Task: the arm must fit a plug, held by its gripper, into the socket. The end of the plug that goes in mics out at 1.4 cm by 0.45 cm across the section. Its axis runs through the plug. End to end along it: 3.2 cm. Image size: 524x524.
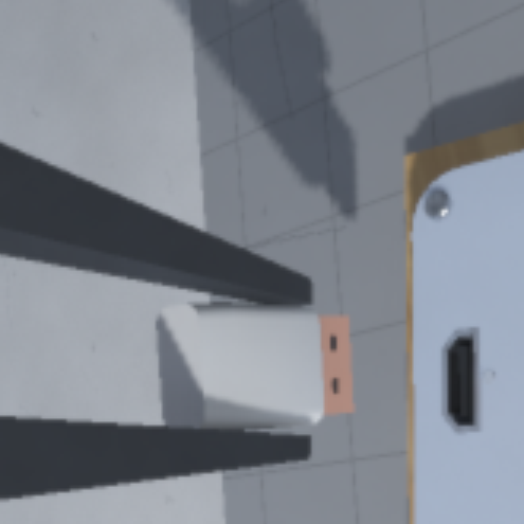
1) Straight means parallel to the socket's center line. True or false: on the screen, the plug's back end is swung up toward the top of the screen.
False

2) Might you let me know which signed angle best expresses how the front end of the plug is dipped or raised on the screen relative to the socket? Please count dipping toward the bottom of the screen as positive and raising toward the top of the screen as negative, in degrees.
-5.8°

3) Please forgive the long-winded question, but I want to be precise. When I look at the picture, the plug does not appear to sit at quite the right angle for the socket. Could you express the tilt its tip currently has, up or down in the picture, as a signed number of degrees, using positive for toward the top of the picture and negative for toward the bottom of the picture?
+5.8°

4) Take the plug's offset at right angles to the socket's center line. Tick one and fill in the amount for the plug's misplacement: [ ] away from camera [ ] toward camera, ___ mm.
Away from camera, 8 mm

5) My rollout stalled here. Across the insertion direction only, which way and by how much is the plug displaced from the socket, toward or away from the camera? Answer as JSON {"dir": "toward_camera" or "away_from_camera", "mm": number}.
{"dir": "away_from_camera", "mm": 8}
